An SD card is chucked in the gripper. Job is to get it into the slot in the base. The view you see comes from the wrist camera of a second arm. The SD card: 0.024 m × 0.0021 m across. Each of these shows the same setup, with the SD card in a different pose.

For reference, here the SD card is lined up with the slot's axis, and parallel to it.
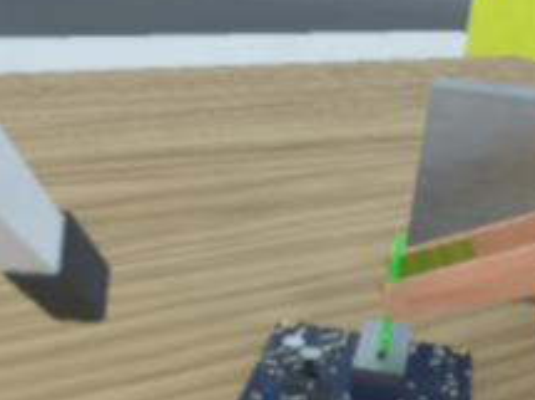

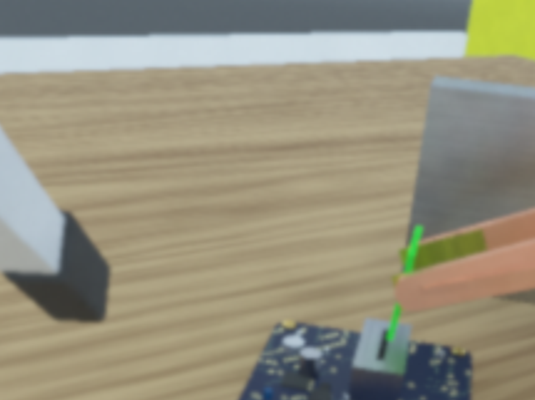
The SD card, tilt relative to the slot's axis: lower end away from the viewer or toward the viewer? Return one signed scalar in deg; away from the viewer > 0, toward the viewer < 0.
5
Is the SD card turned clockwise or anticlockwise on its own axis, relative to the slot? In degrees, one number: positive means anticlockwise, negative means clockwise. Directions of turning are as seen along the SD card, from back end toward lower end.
-2
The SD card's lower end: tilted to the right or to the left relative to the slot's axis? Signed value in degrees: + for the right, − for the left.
-5
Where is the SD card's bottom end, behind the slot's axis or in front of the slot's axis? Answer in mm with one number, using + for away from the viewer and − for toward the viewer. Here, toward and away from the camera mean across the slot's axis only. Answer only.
10.1
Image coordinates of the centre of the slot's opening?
(383,344)

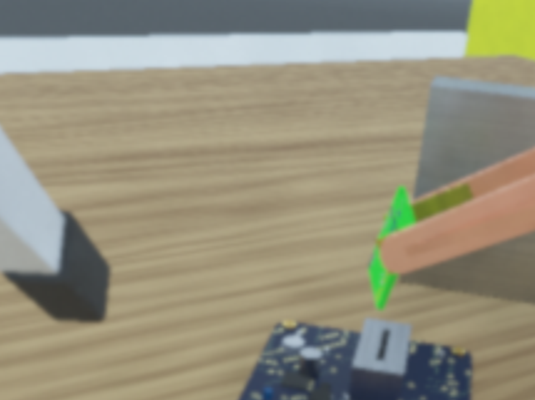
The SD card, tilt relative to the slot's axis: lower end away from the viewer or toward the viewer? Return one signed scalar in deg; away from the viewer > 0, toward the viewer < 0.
11
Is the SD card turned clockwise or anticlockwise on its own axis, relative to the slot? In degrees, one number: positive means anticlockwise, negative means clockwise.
17
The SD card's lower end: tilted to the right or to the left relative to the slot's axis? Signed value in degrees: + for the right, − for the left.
-12
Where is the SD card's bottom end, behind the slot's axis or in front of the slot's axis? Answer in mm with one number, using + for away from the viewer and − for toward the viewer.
3.0
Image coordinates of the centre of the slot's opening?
(383,344)

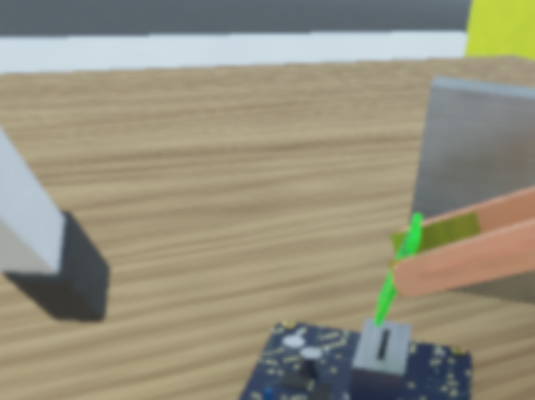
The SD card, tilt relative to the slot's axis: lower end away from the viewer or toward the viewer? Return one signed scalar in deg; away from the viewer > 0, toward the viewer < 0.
2
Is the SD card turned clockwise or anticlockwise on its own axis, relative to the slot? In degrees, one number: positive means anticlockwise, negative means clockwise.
2
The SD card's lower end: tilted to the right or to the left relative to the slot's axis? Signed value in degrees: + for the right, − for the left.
-15
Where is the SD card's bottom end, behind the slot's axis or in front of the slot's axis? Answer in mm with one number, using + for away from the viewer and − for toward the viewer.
3.4
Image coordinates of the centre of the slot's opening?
(383,344)

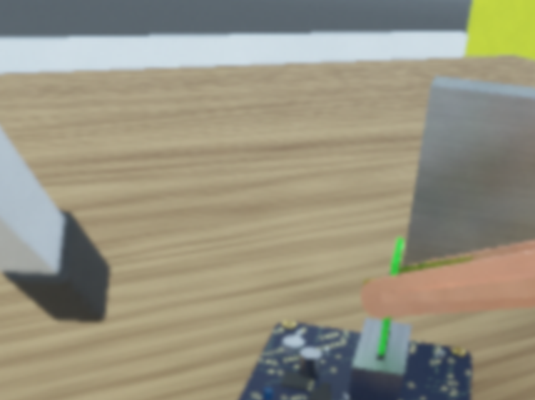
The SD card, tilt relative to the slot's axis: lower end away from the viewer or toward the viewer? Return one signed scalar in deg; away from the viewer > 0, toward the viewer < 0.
0
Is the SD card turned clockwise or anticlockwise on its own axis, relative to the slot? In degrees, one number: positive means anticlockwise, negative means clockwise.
0
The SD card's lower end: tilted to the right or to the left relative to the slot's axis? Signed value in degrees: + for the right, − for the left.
0
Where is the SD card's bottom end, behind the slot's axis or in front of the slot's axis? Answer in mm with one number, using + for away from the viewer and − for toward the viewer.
0.0
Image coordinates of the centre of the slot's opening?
(383,344)

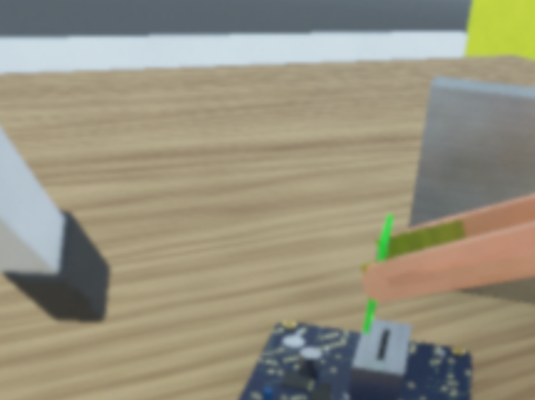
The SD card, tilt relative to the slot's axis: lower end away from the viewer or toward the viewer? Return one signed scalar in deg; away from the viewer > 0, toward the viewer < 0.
3
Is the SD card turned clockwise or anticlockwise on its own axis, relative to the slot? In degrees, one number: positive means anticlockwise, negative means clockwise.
0
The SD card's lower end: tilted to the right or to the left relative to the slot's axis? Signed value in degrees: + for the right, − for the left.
-2
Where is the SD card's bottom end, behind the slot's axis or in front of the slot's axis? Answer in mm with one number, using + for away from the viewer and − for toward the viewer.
-1.7
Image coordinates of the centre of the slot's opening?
(383,344)

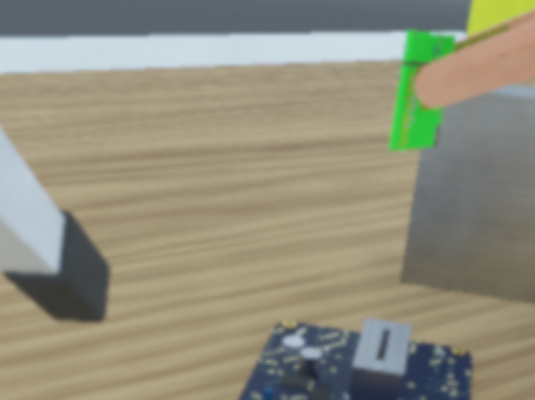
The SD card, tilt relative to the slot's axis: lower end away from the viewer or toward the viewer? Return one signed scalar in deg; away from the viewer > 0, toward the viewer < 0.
-6
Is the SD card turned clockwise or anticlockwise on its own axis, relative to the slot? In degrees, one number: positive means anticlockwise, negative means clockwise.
-29
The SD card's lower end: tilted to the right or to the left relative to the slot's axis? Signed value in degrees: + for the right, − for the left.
-1
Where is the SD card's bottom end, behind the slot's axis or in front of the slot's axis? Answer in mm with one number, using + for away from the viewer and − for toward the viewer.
-2.0
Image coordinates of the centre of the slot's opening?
(383,344)

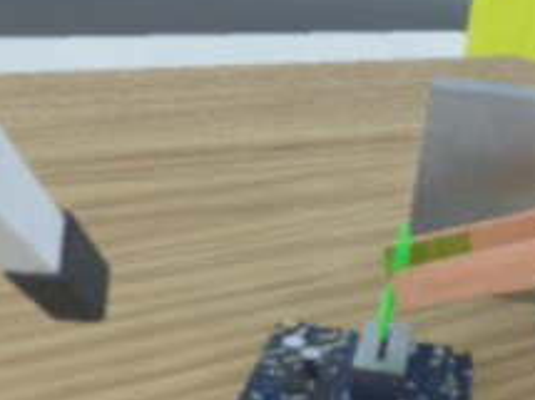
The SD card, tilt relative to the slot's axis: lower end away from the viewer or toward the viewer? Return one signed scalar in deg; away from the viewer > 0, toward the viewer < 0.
-5
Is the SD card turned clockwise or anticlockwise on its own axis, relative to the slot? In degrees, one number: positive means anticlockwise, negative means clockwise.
4
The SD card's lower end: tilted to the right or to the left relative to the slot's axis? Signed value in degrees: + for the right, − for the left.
-6
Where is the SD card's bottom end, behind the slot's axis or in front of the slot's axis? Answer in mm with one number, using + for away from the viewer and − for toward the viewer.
0.9
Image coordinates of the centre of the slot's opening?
(383,344)
